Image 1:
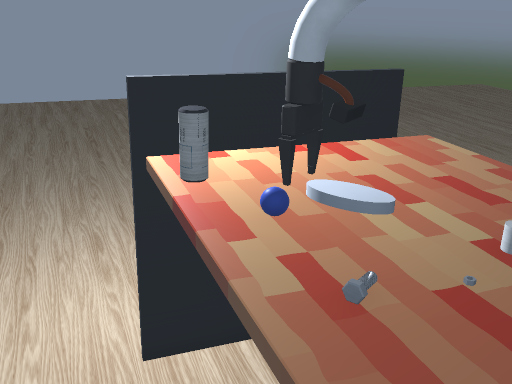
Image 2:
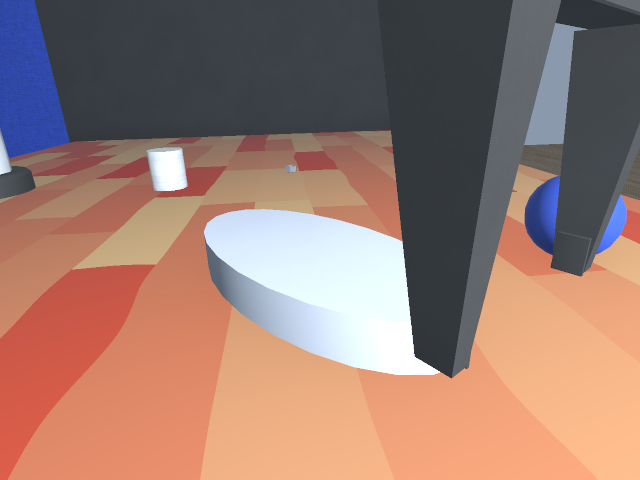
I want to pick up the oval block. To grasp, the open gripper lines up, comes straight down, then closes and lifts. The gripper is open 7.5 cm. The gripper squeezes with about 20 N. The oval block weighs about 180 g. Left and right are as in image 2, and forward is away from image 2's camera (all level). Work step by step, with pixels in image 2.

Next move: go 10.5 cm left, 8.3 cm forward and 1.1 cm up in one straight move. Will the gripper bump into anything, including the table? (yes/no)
Path of the gripper's tip: (518, 307) to (236, 206)
Height above the table: 2.4 cm to 3.6 cm
Nothing is in the way.
Answer: no
